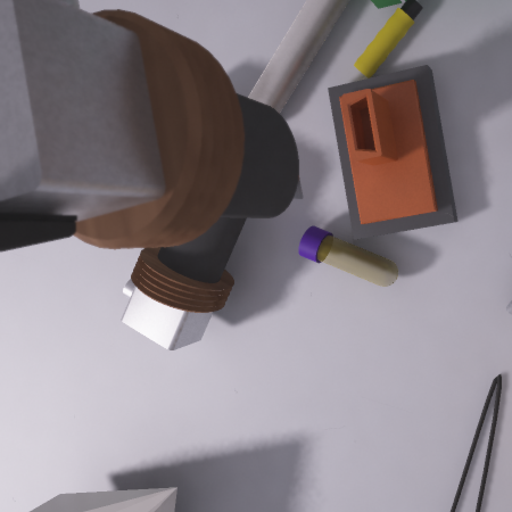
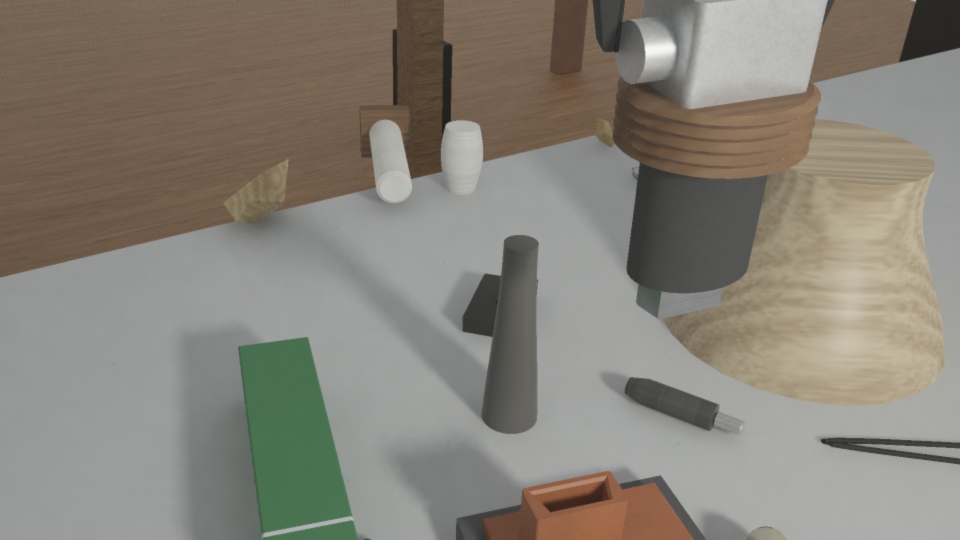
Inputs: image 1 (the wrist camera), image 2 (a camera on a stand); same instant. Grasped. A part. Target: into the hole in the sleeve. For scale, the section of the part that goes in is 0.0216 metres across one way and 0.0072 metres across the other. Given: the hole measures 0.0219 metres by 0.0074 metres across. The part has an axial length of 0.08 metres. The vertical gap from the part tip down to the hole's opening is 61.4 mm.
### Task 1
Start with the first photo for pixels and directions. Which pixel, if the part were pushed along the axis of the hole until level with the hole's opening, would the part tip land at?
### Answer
(363, 178)

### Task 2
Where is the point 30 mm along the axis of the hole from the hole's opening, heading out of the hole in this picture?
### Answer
(330, 111)

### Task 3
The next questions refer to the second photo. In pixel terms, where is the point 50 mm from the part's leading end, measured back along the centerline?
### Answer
(712, 118)

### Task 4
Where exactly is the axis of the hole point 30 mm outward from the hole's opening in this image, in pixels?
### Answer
(585, 410)

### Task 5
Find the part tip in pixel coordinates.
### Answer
(680, 305)

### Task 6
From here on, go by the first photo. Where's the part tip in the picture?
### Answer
(286, 165)

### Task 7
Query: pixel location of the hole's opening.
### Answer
(361, 124)

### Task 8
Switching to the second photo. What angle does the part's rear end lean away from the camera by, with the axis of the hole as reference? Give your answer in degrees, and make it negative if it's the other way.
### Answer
-4

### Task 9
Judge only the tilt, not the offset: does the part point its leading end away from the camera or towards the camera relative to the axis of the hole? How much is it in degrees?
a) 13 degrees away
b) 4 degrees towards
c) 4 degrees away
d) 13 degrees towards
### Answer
c

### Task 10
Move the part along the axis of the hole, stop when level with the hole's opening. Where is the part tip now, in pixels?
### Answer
(648, 487)

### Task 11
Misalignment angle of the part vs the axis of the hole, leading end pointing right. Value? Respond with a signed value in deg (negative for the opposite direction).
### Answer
+1

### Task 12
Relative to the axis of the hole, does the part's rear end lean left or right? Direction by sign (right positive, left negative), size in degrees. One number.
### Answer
-1

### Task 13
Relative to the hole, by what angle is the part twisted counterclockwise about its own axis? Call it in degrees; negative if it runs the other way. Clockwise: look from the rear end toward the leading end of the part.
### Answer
+3

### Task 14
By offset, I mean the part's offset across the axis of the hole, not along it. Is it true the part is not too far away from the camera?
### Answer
No

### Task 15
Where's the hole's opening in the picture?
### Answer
(574, 494)

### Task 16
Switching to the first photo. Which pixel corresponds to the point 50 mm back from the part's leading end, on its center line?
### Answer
(142, 136)

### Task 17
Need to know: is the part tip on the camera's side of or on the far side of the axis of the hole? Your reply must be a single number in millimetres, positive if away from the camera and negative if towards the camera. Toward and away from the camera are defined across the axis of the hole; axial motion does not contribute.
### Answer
-6.7

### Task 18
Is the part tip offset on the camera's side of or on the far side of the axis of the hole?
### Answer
camera's side
